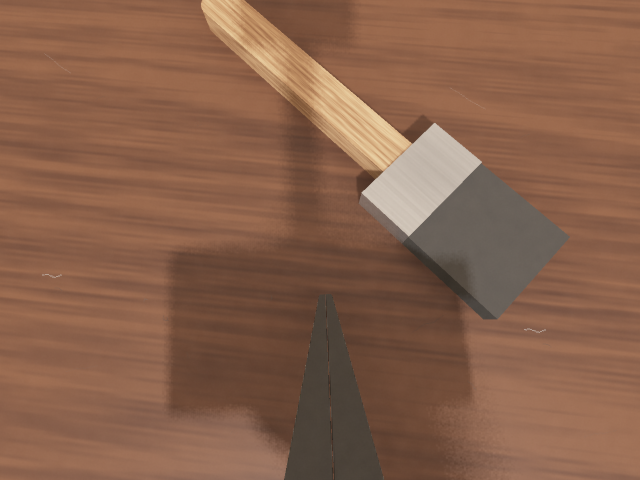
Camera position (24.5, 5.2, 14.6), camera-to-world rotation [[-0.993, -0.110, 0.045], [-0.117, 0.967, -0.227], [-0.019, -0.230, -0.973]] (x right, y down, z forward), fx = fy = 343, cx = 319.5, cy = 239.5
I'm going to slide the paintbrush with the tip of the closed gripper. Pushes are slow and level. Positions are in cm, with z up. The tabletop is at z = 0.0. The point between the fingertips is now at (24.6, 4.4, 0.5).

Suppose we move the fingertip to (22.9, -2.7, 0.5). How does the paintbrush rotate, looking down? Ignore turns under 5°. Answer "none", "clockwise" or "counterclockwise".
none

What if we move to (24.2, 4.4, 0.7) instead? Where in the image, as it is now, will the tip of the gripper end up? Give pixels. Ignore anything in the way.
(335, 300)

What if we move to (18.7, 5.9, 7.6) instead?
(627, 391)
